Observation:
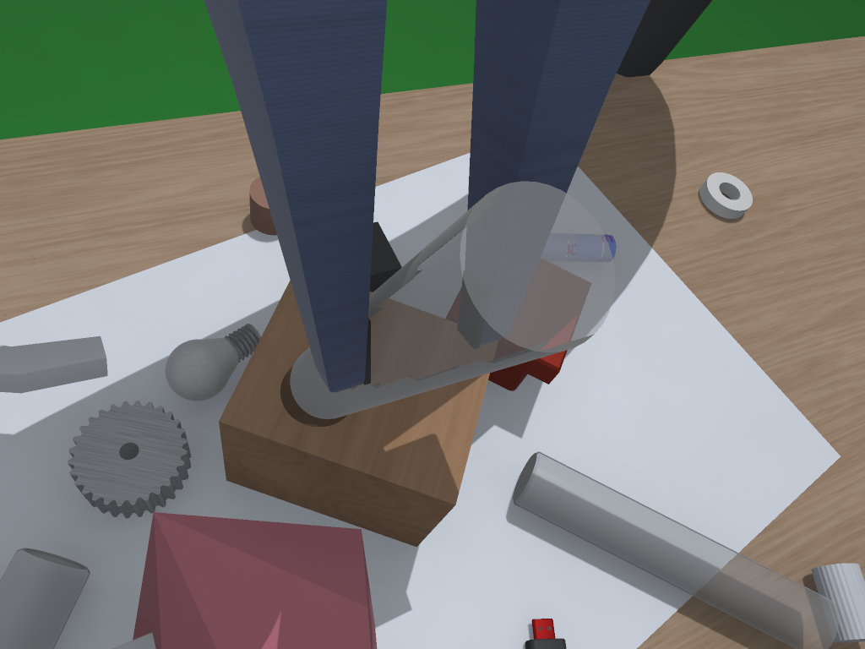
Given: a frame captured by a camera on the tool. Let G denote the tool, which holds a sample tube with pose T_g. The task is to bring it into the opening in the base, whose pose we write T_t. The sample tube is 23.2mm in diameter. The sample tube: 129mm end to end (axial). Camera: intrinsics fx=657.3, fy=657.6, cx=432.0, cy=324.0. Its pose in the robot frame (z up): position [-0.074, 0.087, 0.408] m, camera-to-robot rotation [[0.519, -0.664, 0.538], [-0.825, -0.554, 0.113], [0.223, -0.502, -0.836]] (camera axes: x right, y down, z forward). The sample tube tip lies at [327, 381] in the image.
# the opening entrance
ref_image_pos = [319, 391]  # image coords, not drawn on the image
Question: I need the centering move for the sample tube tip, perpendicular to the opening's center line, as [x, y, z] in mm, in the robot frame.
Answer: [-0.3, 2.0, 0.0]

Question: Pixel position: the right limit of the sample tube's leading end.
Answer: [359, 388]

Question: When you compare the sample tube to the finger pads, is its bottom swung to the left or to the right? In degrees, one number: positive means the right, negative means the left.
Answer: 0

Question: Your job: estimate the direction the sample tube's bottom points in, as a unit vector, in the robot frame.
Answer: [0.17, 0.29, -0.94]

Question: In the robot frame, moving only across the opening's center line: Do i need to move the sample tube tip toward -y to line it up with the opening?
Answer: No

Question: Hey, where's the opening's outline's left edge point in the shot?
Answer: [281, 384]

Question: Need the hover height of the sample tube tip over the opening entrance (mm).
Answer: 10

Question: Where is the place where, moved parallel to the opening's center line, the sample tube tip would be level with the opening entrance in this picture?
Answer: [324, 394]

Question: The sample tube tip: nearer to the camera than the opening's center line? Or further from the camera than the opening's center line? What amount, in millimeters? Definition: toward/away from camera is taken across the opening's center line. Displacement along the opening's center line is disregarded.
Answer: 1 mm nearer

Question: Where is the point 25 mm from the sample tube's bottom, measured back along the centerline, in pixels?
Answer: [347, 370]

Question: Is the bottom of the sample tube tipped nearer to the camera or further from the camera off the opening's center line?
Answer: Further

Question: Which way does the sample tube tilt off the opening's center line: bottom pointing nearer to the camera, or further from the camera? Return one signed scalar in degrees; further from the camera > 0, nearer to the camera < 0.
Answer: 17

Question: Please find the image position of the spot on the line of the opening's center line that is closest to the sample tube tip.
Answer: [321, 378]

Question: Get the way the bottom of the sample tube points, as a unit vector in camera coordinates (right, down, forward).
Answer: [-0.36, 0.20, 0.91]

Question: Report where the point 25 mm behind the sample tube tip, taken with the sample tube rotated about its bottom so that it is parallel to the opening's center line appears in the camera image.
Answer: [335, 342]

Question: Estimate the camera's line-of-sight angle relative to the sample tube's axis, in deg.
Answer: 14

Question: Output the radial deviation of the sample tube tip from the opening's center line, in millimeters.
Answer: 2

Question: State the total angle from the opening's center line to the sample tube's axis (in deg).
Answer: 20
